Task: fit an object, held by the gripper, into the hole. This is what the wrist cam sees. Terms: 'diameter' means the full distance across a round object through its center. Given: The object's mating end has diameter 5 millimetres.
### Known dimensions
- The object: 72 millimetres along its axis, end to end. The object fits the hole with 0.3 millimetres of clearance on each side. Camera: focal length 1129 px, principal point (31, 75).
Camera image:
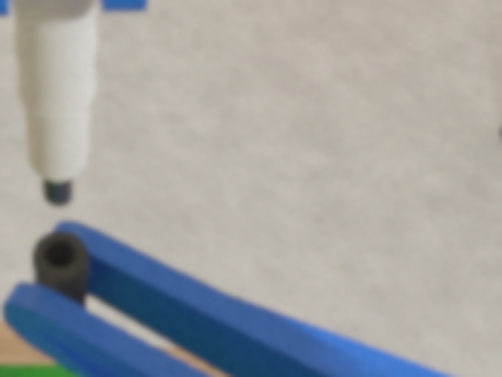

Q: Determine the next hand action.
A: It's lined up and straight, so push it straight in.
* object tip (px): (58, 194)
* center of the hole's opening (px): (60, 254)
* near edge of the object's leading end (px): (58, 208)
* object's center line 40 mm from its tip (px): (54, 34)
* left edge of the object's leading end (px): (42, 194)
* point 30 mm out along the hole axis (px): (57, 160)
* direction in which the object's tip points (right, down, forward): [0.03, 0.59, 0.80]
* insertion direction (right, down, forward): [0.03, 0.59, 0.80]
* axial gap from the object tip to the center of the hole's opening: 20.1 mm
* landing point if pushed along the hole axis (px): (60, 254)
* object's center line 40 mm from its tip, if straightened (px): (54, 34)
